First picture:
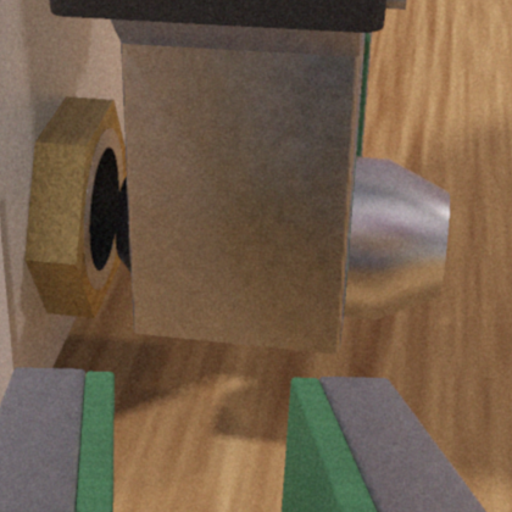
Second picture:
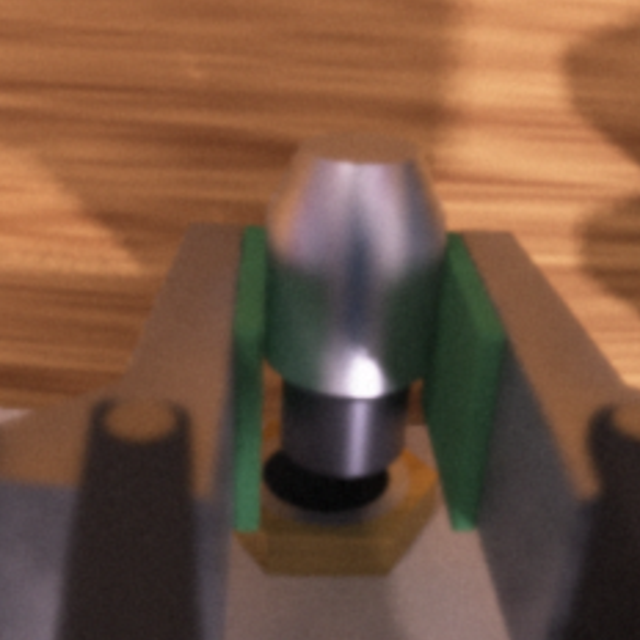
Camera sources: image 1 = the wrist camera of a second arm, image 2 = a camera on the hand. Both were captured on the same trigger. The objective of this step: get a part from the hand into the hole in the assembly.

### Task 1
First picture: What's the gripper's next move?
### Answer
Move the part 0.8 mm toward the top of the picture and 1.4 mm away from the viewer. Then guide it straight in.
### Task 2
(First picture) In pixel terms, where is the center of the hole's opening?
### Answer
(104, 209)
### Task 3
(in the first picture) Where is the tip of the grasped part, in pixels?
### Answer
(124, 217)
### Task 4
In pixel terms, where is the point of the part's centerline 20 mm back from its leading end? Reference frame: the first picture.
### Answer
(290, 231)
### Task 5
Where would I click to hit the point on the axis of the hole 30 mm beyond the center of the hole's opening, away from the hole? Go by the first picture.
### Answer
(351, 230)
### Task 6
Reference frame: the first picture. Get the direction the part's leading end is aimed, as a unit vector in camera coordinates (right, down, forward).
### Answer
[-0.98, -0.09, 0.19]
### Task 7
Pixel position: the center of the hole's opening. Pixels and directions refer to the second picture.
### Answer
(326, 474)
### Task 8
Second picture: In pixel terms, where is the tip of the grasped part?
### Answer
(341, 454)
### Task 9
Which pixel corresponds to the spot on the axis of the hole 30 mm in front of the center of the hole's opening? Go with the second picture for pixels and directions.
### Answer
(339, 243)
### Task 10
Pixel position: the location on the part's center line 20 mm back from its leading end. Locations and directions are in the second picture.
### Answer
(351, 303)
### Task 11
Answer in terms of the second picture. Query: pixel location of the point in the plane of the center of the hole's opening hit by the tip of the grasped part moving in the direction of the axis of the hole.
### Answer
(339, 474)
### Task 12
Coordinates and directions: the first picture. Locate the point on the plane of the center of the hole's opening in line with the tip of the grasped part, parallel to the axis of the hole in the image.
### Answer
(101, 215)
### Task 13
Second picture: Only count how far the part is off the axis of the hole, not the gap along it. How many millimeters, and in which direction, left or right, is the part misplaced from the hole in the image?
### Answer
1.6 mm, right
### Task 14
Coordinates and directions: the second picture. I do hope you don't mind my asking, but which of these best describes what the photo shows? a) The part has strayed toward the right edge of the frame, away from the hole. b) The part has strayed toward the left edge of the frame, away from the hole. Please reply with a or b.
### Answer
a
